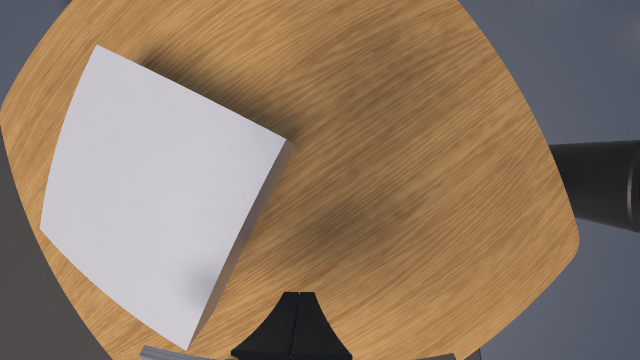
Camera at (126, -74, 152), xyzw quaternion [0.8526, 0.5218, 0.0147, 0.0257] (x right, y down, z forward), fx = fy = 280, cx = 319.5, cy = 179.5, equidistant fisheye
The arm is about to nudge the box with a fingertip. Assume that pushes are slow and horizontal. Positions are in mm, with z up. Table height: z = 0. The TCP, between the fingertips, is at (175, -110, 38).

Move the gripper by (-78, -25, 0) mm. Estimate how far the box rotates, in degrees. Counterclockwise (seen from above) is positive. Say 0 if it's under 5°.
20
